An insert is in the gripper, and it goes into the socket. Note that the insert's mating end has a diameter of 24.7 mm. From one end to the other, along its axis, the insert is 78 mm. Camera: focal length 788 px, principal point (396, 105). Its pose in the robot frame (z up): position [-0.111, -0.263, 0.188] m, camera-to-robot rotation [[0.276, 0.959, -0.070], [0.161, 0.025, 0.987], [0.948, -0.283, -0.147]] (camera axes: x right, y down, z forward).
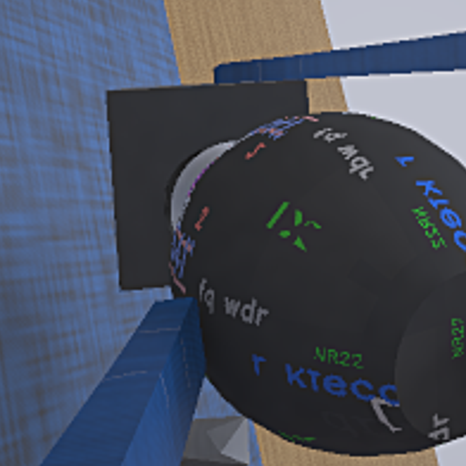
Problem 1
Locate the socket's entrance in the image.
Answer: (223, 202)
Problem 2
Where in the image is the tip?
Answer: (230, 201)
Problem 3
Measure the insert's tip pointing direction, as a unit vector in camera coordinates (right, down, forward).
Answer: [-0.53, -0.13, 0.84]
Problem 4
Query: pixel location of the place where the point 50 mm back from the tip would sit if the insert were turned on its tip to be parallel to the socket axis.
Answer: (240, 257)
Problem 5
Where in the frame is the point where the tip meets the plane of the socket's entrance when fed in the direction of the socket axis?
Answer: (228, 190)
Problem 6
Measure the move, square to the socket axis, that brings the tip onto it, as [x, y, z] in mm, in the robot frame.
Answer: [2.4, -0.3, -1.8]
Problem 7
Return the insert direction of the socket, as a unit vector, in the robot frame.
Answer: [-0.17, 0.92, -0.35]
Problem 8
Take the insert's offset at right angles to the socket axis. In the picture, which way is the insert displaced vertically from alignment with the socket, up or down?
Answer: Up
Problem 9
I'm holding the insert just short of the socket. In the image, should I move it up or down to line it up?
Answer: down
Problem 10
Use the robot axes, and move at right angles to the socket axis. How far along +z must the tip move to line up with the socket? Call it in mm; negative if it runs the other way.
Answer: -1.8
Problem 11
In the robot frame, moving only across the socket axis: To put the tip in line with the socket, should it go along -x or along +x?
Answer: +x
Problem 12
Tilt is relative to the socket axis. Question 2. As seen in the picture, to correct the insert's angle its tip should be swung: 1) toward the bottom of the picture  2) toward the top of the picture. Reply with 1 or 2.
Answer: 1
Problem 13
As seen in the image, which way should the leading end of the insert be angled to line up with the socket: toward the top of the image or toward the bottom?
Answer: bottom
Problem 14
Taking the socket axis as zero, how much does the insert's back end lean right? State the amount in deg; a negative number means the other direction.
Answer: 19
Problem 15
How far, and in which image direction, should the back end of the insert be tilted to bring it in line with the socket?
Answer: 19° to the left
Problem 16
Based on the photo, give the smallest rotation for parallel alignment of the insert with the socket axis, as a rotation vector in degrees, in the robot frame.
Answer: [17, -1, -10]
